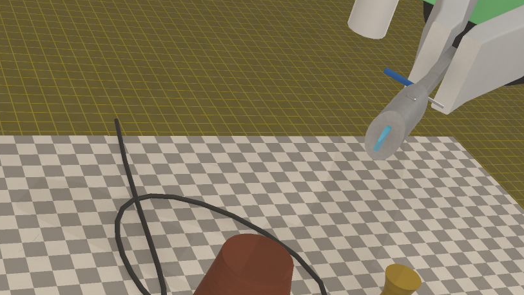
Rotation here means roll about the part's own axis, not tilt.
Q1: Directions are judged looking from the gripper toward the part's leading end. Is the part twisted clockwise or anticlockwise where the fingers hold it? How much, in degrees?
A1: anticlockwise, 5 degrees

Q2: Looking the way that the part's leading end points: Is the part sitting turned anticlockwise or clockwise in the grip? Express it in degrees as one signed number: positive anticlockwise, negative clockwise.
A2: 5

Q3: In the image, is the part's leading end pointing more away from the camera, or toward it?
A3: toward

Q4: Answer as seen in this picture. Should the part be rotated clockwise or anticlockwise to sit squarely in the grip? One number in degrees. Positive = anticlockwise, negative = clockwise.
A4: 5
